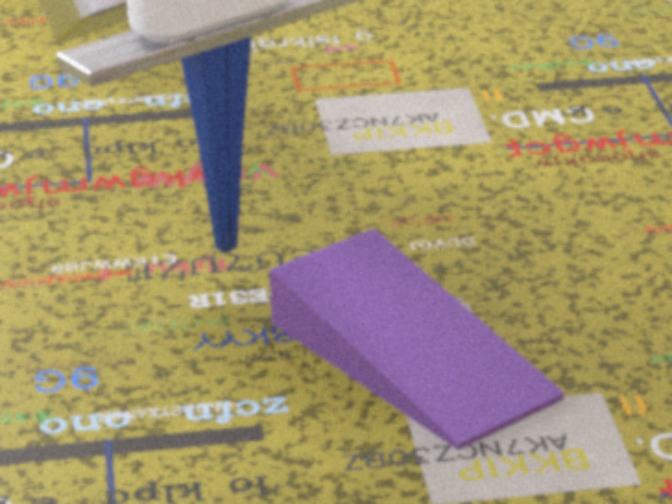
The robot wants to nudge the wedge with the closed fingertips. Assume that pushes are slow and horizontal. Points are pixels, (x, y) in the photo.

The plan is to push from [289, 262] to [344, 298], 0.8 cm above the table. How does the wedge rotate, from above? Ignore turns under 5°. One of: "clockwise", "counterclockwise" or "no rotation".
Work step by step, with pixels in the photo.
In the photo, it goes mostly right.
The center of mass is at [389, 326].
The push's line passes through the center of mass.
Pushing right, through the center of mass, slides it with almost no turn.
Answer: no rotation
